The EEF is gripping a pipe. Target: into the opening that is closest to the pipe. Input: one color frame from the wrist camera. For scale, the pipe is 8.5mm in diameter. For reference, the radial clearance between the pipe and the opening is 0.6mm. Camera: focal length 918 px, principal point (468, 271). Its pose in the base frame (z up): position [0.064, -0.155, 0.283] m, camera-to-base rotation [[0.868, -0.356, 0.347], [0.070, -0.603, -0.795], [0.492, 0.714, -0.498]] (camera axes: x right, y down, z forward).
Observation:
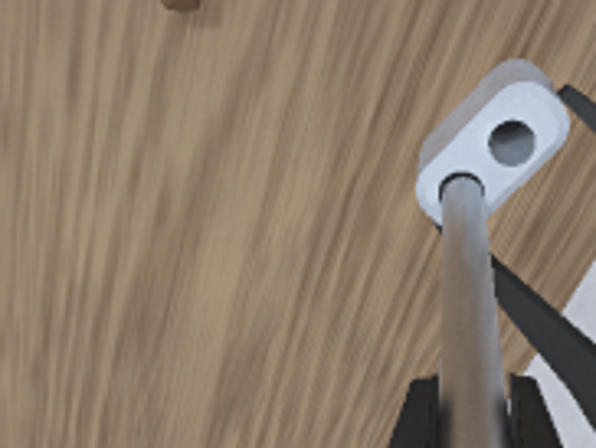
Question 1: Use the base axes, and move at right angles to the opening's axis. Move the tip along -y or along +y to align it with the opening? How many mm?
0.2 mm +y
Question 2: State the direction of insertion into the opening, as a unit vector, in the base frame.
[0.44, -0.50, -0.75]
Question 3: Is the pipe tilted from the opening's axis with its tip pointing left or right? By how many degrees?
0°
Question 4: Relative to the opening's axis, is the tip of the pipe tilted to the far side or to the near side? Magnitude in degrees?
0°
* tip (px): (463, 197)
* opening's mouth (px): (461, 193)
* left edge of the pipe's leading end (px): (442, 197)
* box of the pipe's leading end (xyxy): [442, 177, 483, 216]
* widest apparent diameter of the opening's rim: 47 px
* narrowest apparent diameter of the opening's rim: 44 px
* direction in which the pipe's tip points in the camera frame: [-0.02, -0.39, 0.92]
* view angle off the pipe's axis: 18°
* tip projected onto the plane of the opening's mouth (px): (463, 194)
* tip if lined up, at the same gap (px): (461, 195)
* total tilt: 0°
